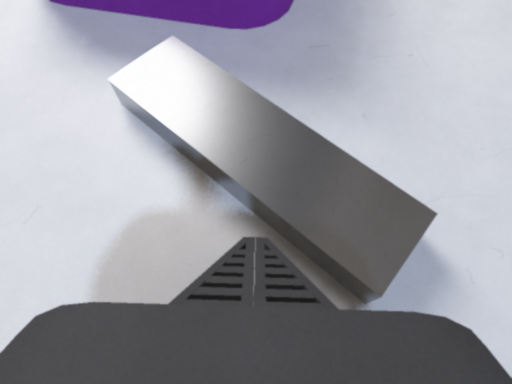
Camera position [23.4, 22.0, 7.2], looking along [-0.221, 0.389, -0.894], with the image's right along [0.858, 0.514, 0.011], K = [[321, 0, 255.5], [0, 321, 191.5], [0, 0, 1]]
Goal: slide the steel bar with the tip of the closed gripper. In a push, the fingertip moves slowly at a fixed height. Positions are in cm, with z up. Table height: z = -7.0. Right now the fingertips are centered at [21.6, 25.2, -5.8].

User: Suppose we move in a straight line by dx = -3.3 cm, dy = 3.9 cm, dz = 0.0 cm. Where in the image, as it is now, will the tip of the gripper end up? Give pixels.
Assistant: [237, 152]

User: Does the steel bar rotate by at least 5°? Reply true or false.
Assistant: false

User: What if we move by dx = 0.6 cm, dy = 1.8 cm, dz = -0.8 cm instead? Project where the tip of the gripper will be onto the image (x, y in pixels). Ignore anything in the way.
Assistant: [287, 233]

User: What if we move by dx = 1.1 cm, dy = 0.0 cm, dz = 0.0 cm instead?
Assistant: [279, 269]

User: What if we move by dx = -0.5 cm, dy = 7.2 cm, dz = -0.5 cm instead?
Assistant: [317, 135]
